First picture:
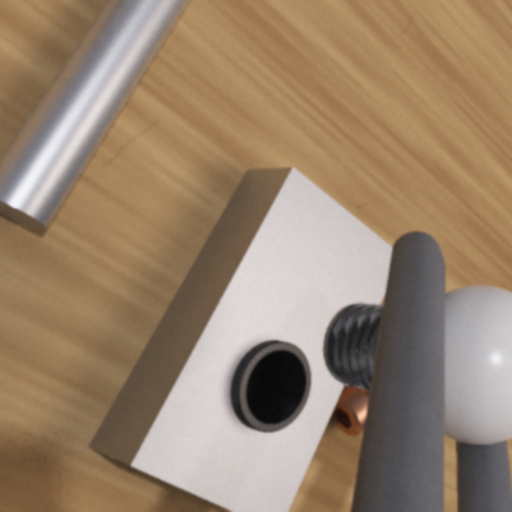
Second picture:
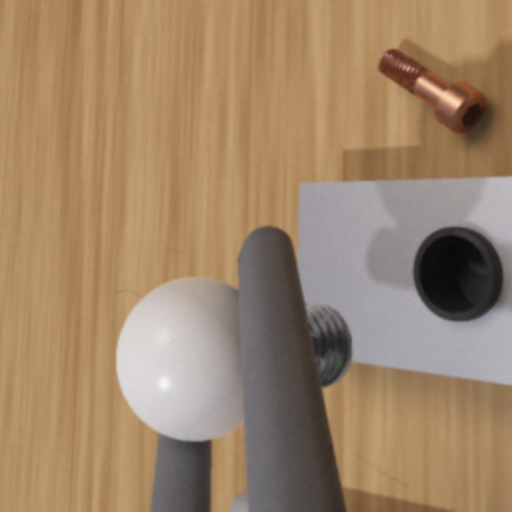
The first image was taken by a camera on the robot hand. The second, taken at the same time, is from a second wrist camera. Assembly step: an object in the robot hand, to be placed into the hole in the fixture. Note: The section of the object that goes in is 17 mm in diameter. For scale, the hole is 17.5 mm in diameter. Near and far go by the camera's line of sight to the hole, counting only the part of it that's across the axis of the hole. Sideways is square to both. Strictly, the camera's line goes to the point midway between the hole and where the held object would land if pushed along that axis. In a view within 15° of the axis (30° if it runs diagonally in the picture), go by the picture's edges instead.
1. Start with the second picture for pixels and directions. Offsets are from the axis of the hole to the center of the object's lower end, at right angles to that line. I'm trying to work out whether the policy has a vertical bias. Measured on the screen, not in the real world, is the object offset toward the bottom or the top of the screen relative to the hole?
Bottom
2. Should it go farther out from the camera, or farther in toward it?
Farther in toward the camera, 10.8 mm.
